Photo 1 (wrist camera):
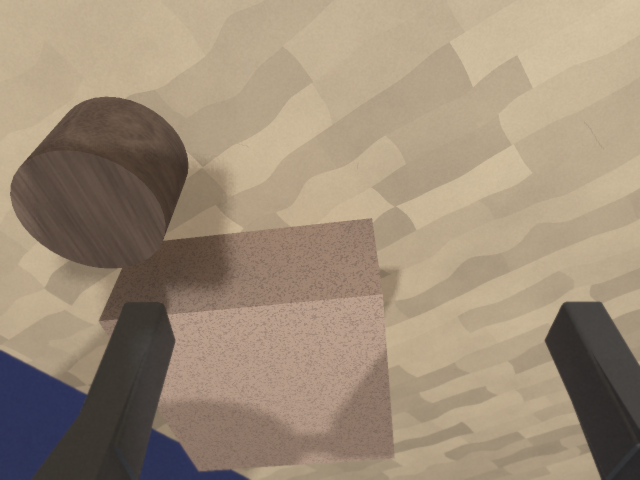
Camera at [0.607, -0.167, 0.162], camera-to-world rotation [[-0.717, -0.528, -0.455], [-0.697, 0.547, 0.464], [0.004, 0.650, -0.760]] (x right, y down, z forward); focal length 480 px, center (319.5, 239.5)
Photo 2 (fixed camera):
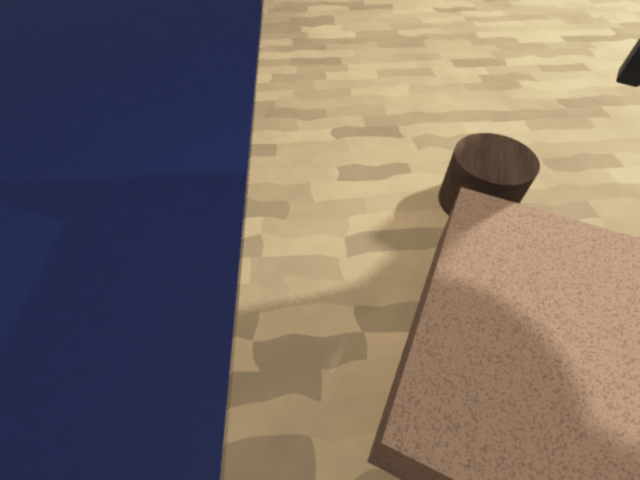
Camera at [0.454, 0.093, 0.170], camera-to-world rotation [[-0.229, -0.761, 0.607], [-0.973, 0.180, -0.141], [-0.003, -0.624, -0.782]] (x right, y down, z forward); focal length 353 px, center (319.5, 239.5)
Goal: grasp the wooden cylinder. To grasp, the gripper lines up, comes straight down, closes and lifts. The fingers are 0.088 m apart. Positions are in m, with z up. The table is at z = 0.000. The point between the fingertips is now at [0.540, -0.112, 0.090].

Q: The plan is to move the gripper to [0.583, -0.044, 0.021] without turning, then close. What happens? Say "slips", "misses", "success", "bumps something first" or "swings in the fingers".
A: success

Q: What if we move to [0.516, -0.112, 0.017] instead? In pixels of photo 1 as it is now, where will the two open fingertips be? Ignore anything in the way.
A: [273, 197] and [511, 196]

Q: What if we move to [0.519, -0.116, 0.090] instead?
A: [253, 353] and [609, 352]

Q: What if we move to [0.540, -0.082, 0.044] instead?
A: [154, 255] and [418, 254]

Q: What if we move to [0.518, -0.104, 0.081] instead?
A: [231, 345] and [553, 344]
